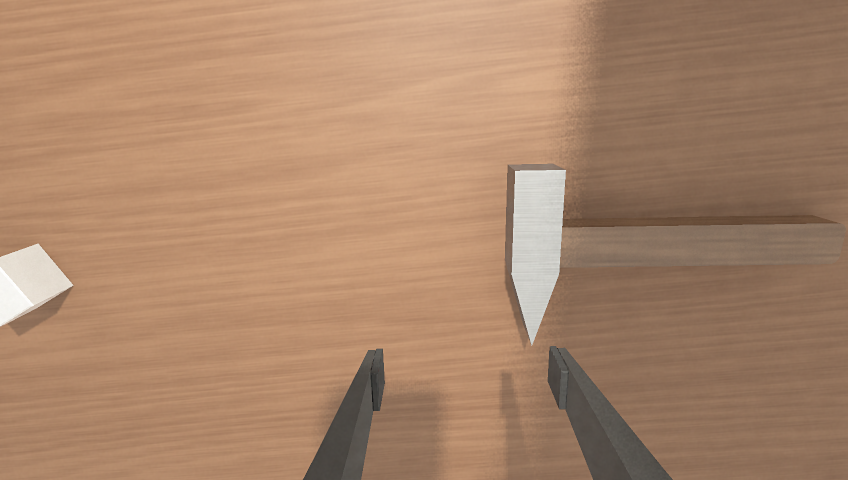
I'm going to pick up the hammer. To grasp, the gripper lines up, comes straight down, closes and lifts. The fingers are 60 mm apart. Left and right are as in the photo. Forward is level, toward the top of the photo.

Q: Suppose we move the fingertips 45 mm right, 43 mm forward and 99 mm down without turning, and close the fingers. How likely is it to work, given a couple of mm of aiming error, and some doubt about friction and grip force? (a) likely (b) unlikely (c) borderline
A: a

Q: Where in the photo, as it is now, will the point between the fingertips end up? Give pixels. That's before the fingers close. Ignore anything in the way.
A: [538, 197]

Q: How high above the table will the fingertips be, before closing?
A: 22 mm

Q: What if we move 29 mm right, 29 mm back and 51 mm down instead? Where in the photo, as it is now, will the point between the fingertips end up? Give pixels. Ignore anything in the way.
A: [516, 361]

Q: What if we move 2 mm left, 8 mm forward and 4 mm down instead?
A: [458, 339]

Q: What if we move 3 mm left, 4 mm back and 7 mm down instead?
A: [456, 364]
